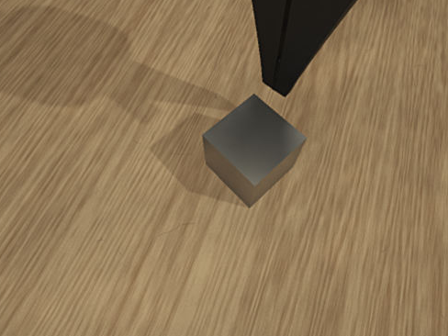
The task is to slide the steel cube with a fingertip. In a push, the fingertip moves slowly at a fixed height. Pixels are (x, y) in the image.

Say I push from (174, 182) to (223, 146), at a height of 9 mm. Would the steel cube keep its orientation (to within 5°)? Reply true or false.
false
